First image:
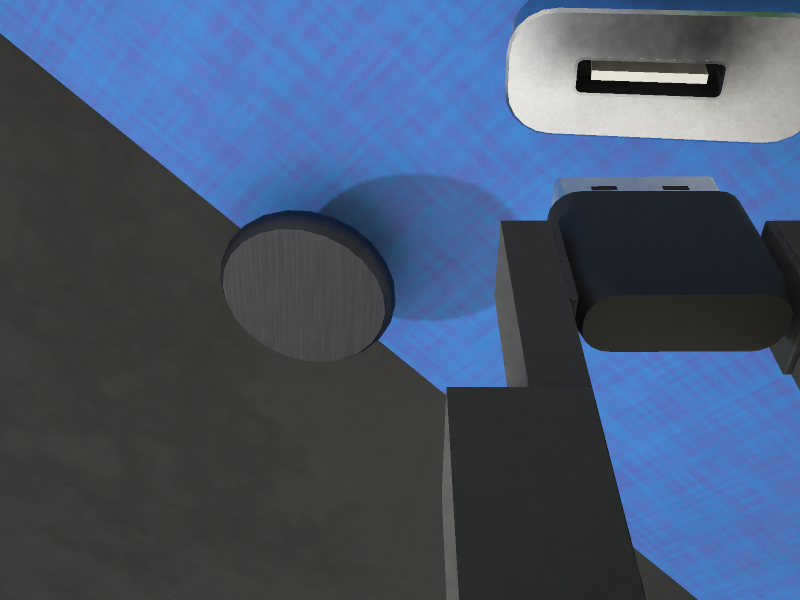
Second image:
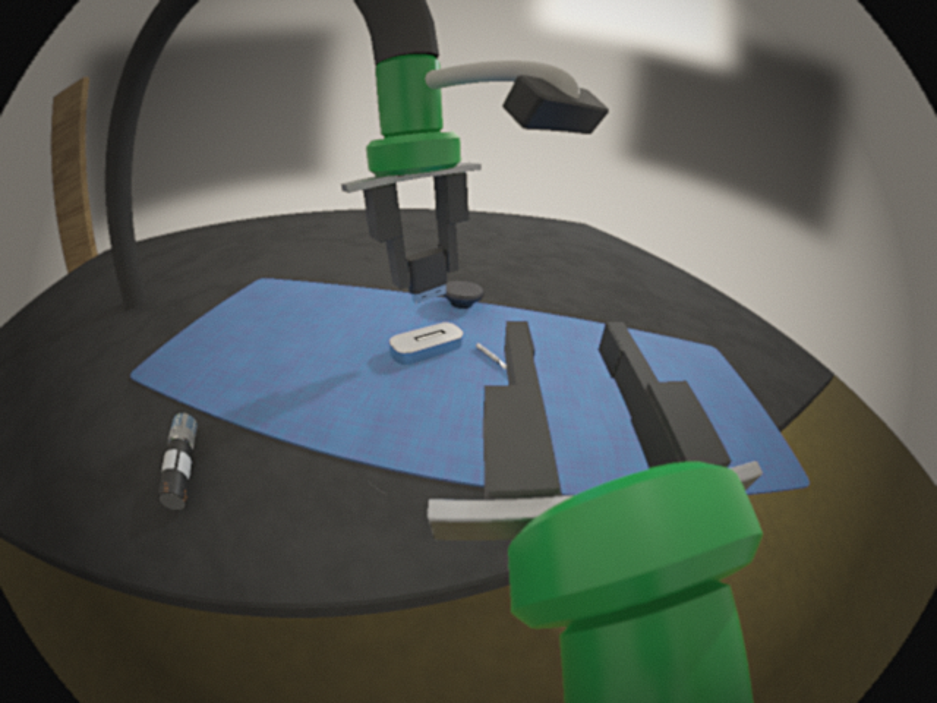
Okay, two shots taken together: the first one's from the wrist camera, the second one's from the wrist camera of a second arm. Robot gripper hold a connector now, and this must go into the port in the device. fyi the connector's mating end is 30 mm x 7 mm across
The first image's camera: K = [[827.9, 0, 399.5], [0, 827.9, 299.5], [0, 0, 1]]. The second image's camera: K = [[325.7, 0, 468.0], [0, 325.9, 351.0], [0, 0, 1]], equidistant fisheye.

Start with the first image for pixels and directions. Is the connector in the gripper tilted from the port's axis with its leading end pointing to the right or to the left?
Left
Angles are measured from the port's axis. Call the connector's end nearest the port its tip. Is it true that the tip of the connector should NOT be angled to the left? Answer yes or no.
yes
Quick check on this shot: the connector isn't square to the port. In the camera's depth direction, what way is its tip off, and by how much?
Toward the camera, 3°
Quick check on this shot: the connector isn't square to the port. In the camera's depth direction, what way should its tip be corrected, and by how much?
Away from the camera, 3°
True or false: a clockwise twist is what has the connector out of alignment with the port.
True
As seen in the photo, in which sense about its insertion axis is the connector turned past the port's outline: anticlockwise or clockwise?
clockwise
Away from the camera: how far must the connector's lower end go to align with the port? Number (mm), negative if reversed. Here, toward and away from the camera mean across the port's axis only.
-8.5
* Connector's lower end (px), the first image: [631, 192]
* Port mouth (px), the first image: [649, 78]
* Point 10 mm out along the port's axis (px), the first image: [651, 98]
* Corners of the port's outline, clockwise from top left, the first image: [578, 59], [727, 64], [720, 97], [575, 92]
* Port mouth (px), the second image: [430, 335]
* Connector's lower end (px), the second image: [429, 297]
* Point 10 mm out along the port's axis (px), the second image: [430, 325]
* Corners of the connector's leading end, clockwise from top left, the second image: [412, 301], [442, 290], [446, 293], [416, 304]
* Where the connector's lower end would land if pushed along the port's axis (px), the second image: [427, 329]
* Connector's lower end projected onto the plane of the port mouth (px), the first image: [625, 119]
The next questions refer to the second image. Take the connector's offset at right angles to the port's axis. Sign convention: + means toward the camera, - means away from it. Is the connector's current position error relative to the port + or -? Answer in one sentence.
The error is -.
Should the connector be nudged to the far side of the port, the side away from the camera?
No
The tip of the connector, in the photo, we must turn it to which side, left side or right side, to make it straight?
left
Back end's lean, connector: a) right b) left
b
